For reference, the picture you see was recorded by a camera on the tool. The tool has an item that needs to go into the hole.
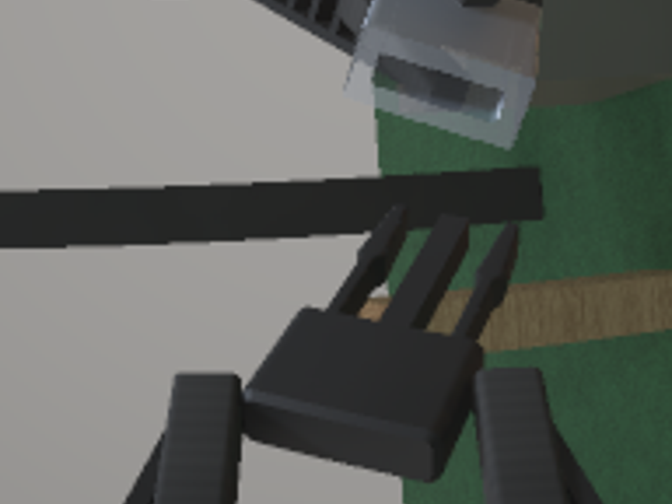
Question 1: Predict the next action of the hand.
Swing the item's back end 11° right, pivoting on its tip. Roll it 16° clockwise, as seen from its back end. Move the item 7 mm left and 8 mm toward the camera. Then guide it straight in.

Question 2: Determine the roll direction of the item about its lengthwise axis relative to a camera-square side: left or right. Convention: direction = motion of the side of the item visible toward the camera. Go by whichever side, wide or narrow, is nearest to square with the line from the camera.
Left
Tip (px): (455, 230)
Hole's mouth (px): (438, 88)
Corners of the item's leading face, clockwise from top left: (394, 203), (520, 224), (518, 256), (394, 235)
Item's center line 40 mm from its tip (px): (363, 393)
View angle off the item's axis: 35°
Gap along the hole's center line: 29 mm
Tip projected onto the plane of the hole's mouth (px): (471, 137)
